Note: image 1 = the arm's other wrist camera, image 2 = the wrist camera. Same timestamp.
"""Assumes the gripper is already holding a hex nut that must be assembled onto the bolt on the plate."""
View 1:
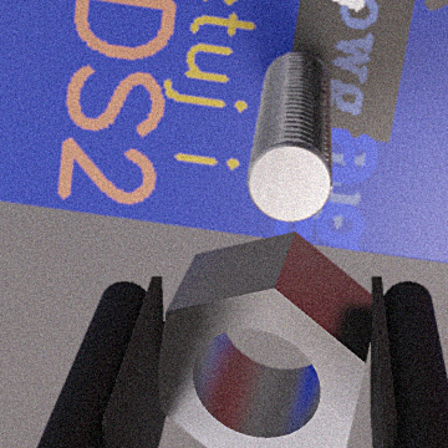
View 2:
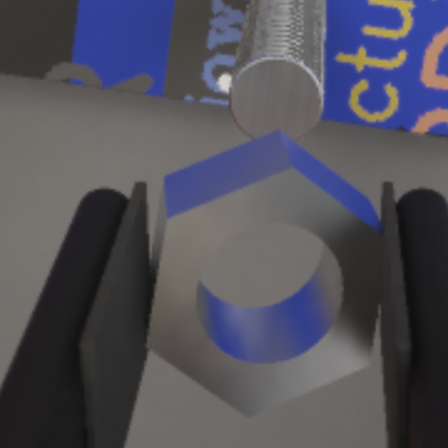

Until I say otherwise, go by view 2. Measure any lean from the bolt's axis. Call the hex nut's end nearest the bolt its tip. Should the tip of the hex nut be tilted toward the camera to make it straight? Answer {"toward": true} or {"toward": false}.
{"toward": true}
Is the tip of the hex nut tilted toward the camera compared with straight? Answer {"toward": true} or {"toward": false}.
{"toward": false}
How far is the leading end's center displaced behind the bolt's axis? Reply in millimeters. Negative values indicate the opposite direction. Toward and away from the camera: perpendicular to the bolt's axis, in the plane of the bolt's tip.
0
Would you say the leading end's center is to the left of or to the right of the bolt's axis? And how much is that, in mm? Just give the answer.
0 mm
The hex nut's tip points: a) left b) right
a
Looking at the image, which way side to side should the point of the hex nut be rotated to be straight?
Right
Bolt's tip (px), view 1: [289, 184]
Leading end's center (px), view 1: [278, 319]
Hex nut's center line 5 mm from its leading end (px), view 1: [266, 356]
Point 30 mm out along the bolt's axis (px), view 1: [277, 329]
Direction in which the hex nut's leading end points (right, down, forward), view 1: [0.17, -0.33, 0.93]
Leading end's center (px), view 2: [257, 243]
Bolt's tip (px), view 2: [275, 101]
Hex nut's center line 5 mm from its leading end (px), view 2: [264, 272]
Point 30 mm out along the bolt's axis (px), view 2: [256, 253]
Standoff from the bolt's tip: 28 mm
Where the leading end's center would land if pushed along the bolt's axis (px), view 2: [275, 101]
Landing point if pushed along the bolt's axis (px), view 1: [290, 184]
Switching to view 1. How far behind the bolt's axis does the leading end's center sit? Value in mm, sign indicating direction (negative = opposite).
0
